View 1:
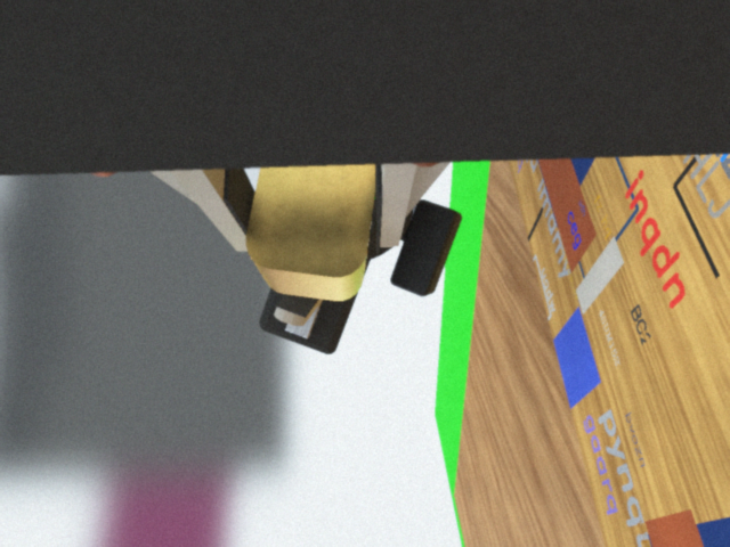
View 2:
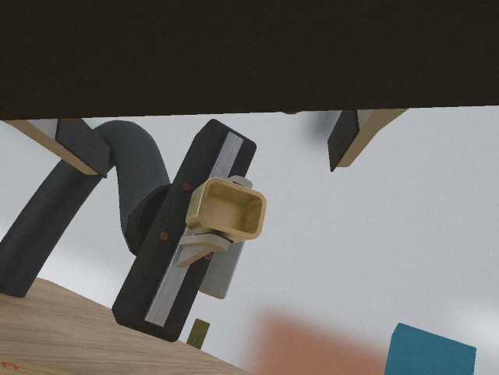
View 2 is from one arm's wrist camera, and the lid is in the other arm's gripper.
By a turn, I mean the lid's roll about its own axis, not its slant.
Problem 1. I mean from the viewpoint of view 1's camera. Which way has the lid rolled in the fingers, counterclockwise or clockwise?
Clockwise

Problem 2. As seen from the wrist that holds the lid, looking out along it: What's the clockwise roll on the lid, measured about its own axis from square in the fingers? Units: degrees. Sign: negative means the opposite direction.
9

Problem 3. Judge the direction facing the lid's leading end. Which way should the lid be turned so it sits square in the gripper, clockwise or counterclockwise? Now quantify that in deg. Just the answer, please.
9° clockwise

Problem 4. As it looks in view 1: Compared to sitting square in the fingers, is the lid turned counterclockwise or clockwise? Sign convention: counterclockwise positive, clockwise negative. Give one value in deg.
-9
